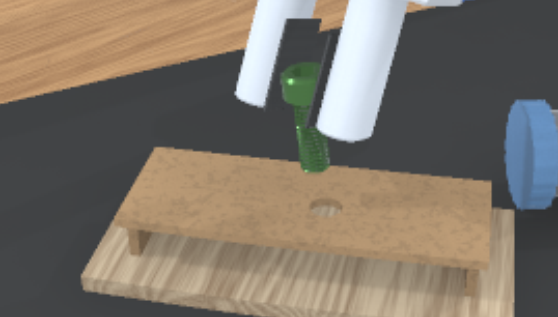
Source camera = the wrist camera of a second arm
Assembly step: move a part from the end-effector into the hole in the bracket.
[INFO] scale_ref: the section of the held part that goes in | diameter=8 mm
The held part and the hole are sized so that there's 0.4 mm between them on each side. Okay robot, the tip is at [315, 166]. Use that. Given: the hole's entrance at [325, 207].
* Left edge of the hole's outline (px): [309, 206]
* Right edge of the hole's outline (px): [342, 207]
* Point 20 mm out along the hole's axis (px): [327, 144]
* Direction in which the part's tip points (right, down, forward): [0.10, 0.89, 0.44]
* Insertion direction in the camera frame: [-0.01, 0.87, 0.49]
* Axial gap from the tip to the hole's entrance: 11 mm
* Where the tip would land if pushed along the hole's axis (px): [315, 200]
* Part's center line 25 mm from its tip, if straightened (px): [316, 83]
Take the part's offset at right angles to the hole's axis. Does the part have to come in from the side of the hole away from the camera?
Yes
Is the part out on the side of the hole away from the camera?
Yes
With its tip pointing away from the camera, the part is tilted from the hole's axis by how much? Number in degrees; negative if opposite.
-3
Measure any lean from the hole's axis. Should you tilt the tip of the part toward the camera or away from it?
away
